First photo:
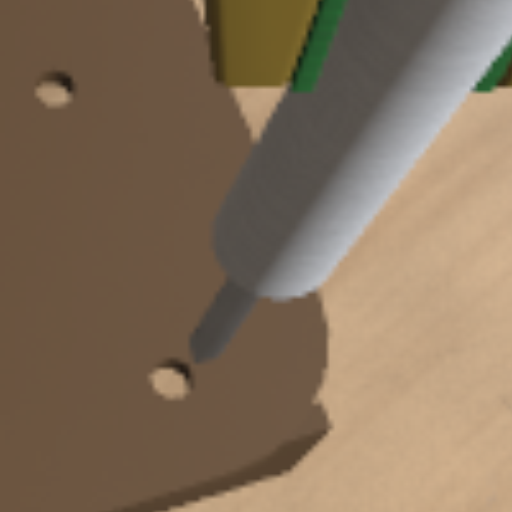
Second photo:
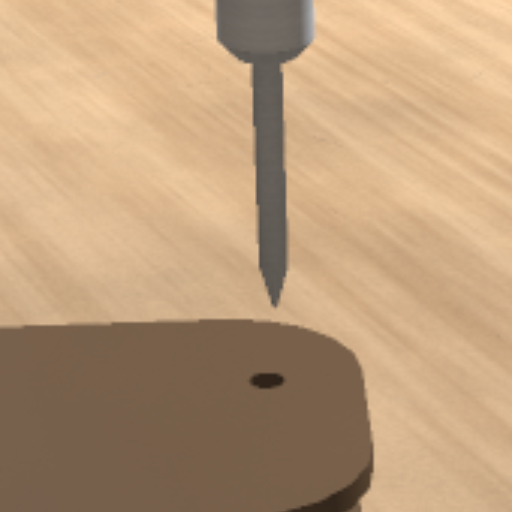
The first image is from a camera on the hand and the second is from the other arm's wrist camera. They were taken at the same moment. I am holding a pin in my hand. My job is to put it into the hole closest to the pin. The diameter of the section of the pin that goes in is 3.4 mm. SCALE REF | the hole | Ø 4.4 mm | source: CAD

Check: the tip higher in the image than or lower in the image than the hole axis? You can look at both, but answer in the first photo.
lower

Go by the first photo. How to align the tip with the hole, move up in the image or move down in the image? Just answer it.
up

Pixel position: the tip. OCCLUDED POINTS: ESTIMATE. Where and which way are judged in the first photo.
(195, 360)

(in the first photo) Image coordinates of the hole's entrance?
(172, 378)

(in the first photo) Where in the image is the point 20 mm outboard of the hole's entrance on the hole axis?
(213, 312)

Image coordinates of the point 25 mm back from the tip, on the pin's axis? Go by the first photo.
(255, 269)

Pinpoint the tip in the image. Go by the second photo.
(275, 307)

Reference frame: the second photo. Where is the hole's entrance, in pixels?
(266, 380)

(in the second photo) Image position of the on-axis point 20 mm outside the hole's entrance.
(260, 222)

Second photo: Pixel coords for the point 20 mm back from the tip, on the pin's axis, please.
(269, 143)

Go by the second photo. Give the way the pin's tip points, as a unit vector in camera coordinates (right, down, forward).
[-0.01, 0.85, 0.53]

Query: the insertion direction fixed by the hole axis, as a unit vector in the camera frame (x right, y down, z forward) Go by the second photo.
[0.00, 0.85, 0.53]

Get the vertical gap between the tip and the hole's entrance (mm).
9.5 mm

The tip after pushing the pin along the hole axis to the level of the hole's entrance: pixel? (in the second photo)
(278, 380)

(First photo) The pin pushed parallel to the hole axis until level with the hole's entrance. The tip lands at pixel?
(176, 389)
